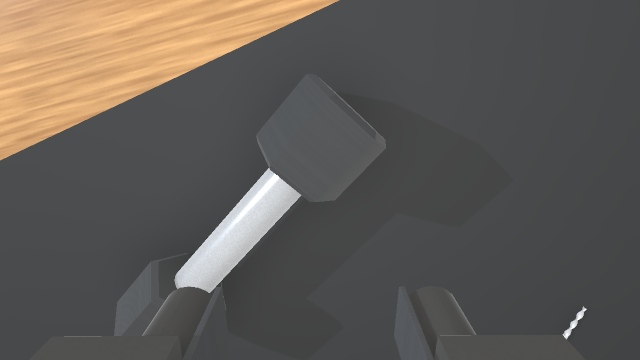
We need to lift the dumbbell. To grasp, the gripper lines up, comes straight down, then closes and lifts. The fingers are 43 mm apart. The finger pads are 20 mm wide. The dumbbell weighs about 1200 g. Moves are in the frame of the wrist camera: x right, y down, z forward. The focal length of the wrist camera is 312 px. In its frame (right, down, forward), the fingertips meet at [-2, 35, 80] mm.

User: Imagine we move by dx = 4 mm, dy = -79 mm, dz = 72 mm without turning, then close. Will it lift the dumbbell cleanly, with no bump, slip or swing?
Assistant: No

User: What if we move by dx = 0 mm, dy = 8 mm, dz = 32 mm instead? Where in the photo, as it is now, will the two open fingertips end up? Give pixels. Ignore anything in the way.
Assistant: [253, 302] and [373, 301]

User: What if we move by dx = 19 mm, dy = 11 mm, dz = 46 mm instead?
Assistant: [307, 294] and [414, 294]

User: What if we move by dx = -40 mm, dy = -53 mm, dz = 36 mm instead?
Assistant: [148, 132] and [265, 132]

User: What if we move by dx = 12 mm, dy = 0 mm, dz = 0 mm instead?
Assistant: [275, 319] and [444, 319]

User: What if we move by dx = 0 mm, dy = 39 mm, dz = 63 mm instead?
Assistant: [267, 342] and [362, 342]

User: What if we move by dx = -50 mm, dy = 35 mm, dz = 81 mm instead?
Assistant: [176, 318] and [260, 317]
